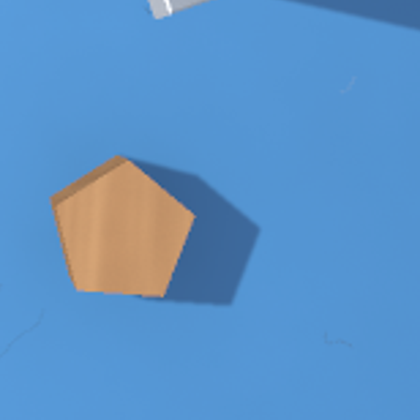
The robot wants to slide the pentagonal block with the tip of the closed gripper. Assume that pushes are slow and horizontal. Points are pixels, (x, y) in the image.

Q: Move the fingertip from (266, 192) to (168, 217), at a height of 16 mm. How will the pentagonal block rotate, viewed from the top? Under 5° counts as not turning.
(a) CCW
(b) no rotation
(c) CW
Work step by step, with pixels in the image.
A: In the image, it goes mostly left.
The center of mass is at (118, 228).
The push's line passes through the center of mass.
Pushing left, through the center of mass, slides it with almost no turn.
Answer: b
